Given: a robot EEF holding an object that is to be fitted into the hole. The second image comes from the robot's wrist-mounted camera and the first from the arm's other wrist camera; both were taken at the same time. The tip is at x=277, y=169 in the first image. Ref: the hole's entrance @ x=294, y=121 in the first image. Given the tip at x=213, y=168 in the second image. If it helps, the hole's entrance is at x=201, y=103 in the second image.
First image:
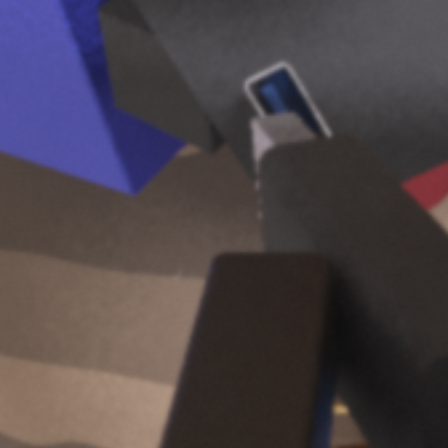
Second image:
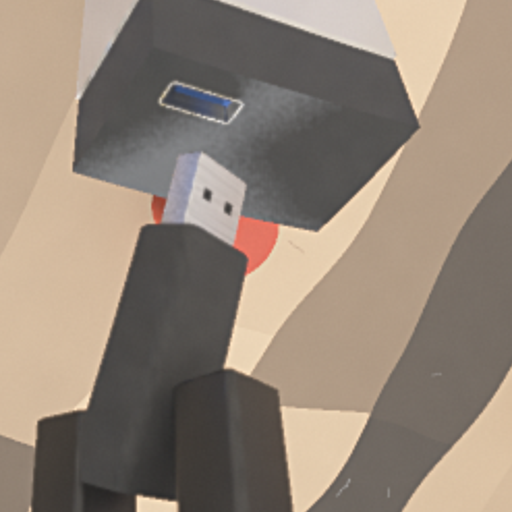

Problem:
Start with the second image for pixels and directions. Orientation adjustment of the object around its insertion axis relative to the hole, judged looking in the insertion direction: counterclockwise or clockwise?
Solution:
counterclockwise
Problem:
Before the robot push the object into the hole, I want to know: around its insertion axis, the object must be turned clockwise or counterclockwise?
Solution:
Counterclockwise
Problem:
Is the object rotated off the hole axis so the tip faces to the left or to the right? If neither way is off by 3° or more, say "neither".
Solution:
Right
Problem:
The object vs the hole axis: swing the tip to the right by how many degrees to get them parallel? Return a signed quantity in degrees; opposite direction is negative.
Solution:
-16
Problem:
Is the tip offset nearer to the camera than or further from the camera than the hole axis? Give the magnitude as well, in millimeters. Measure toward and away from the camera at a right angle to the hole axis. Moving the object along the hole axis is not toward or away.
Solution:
Further, 0.4 mm
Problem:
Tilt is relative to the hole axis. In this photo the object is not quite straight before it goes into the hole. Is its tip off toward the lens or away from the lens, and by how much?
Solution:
Toward the lens, 15°
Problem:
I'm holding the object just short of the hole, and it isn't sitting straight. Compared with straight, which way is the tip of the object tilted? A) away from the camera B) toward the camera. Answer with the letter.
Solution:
B
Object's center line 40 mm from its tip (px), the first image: x=422, y=355
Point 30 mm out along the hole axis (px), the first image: x=269, y=256
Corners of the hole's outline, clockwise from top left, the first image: x=245, y=84, x=285, y=63, x=341, y=157, x=303, y=176
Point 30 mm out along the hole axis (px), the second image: x=213, y=256
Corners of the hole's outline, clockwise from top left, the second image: x=173, y=82, x=242, y=103, x=227, y=122, x=159, y=102
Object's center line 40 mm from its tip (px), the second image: x=147, y=425
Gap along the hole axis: 13.9 mm
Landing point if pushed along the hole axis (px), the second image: x=207, y=104
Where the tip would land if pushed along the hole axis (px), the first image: x=288, y=114
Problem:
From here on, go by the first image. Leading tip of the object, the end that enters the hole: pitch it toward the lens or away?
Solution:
Toward the lens
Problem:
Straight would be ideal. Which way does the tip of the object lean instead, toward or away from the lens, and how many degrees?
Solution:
Away from the lens, 9°
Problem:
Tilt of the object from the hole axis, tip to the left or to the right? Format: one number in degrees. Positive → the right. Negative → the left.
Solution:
-20
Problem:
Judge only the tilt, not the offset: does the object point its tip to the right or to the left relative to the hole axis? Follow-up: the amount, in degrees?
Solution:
Left, 20°
